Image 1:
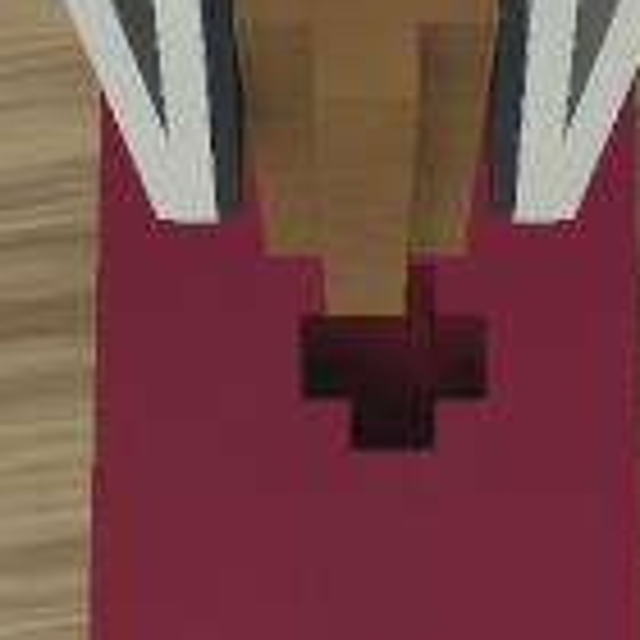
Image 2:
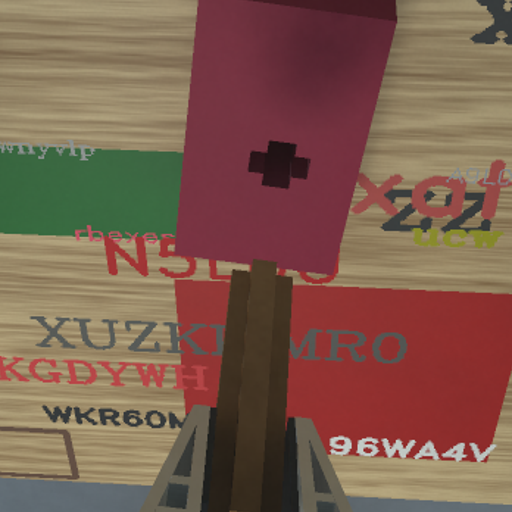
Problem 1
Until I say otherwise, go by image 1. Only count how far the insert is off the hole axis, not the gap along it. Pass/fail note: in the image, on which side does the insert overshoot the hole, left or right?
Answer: Left
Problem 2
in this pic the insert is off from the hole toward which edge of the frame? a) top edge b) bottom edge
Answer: a
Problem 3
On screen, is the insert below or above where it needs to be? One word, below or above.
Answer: above
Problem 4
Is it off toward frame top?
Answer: Yes
